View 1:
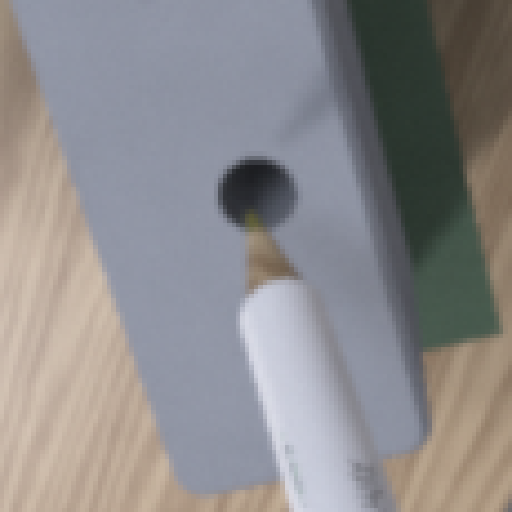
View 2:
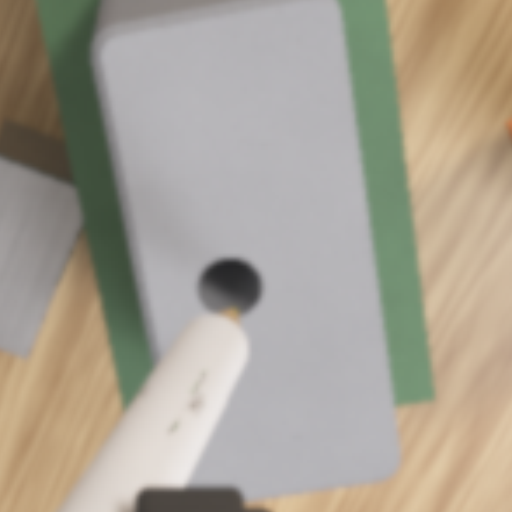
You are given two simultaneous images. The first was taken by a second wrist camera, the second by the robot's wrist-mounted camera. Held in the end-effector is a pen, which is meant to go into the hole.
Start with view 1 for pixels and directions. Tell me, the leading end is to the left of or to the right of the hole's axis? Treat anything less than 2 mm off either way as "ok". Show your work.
Leading end at (251, 215), hole at (257, 195)
Gap along the axis ≈ 8.4 mm
Pushed straight in, it lands at (253, 190)
Its miss has a component of 3.9 px left
Scale that way ≈ 7.26 px/mm
Offset = 3.9 / 7.26 = 0.5 mm
=> ok
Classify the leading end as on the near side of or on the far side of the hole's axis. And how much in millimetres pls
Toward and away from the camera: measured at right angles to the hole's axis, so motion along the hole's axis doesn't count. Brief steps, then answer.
View 1: leading end at (251, 215), hole at (257, 195)
View 2: leading end at (234, 310), hole at (230, 287)
Let g be the gap along the axis, d the offset away from view 1's camera, and s the offset to the right in view 1
s ≈ -0.5 mm
In view 1 it looks 2.7 mm out along the axis: 0.4 g + 0.92 d = 2.7
In view 2 it looks 3.8 mm out along the axis: 0.37 g - 0.89 d - 0.26 s = 3.8
Solving: g = 8.3 mm, d = -0.7 mm
=> Near side, 0.7 mm
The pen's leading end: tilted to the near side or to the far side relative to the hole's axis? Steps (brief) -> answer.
Leading end at (251, 215)
50 mm back along its center line: (327, 454)
If it were straight, that would be at (234, 409)
The difference has a component of 44.8 px to the far side
At about 8.08 px/mm, that's 44.8 / 8.08 = 5.5 mm
Its rear end leans asin(5.5 / 50) = 6° that way, so its leading end points to the near side
=> Near side
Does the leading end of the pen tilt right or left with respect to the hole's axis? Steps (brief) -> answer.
Leading end at (251, 215)
50 mm back along its center line: (327, 454)
If it were straight, that would be at (234, 409)
The difference has a component of 97.4 px right
At about 9.44 px/mm, that's 97.4 / 9.44 = 10.3 mm
Its rear end leans asin(10.3 / 50) = 12° that way, so its leading end points left
=> Left
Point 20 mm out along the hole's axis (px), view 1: (252, 257)
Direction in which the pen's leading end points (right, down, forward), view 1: [-0.20, -0.54, 0.82]
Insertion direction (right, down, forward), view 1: [0.00, -0.44, 0.90]
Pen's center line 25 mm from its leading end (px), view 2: (210, 351)
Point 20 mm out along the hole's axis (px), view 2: (235, 334)
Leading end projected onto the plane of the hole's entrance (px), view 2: (232, 291)
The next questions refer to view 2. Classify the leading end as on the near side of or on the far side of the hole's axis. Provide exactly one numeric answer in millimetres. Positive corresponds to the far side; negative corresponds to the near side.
0.8
